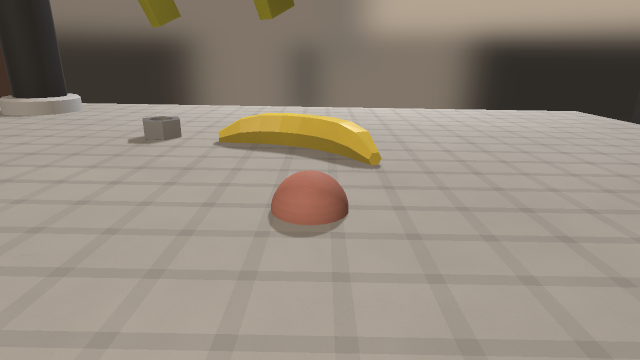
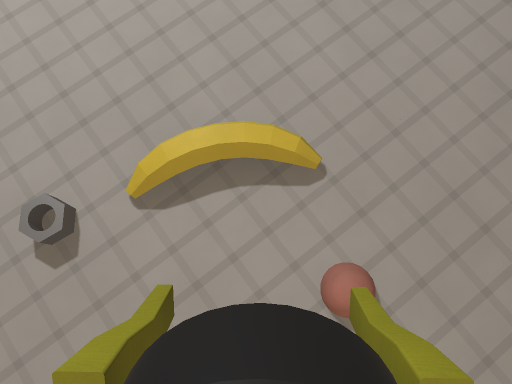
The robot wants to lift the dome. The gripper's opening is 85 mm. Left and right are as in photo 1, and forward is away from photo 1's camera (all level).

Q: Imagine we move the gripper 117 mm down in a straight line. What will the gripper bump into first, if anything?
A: The dome
